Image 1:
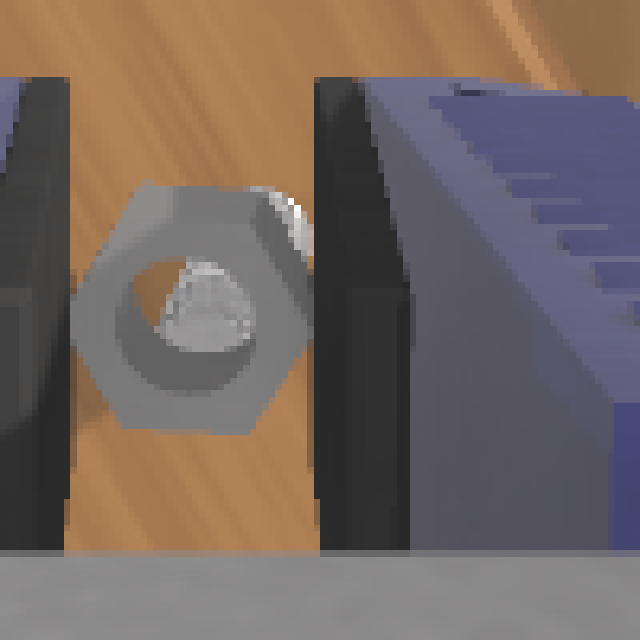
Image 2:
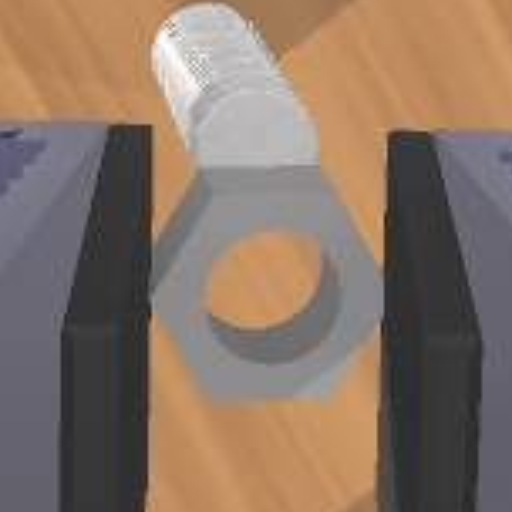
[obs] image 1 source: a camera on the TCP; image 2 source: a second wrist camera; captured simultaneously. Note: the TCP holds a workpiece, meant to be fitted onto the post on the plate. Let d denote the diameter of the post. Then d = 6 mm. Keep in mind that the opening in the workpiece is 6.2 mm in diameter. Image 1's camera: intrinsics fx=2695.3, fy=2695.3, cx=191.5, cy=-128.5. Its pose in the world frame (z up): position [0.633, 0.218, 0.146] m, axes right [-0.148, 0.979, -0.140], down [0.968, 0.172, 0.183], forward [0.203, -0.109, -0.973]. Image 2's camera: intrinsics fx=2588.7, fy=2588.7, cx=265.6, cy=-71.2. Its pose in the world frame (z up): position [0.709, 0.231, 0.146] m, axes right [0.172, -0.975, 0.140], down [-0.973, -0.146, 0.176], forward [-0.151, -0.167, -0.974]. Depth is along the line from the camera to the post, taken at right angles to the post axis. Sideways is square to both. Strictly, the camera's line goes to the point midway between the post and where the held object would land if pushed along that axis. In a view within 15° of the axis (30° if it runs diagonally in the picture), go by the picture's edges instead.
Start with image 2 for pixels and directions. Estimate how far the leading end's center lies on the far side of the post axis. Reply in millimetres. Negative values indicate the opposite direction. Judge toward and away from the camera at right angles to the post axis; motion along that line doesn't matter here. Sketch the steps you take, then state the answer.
Image 2: leading end at [256, 264], post at [256, 148]
Image 1: leading end at [202, 286], post at [205, 375]
Let g be the gap along the axis, d the offset away from image 2's camera, and s the offset to the right in image 2
s ≈ -2.4 mm
In image 2 it looks 4.7 mm out along the axis: 0.29 g + 0.96 d + 0.03 s = 4.7
In image 1 it looks -3.6 mm out along the axis: 0.38 g - 0.65 d + 0.66 s = -3.6
Solving: g = 2.1 mm, d = 4.3 mm
Answer: 4.3

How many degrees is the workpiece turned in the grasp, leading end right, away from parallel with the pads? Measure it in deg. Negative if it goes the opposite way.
-9

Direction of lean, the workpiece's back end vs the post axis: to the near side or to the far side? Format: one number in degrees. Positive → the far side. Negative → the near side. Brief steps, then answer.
If it were straight, the workpiece would be seen about 19° from end-on
It's seen about 19° from end-on
Its back end leans 19 - 19 = 0°
Answer: 0

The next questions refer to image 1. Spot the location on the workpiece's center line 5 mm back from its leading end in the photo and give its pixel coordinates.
[185, 326]

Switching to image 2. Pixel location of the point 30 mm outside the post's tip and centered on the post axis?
[370, 366]

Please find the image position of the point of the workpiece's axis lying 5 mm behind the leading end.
[272, 297]

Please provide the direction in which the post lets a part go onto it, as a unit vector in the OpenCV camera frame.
[-0.14, -0.18, 0.97]

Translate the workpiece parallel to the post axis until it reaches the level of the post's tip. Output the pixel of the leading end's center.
[250, 251]

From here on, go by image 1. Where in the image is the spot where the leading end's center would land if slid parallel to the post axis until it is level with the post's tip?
[209, 272]
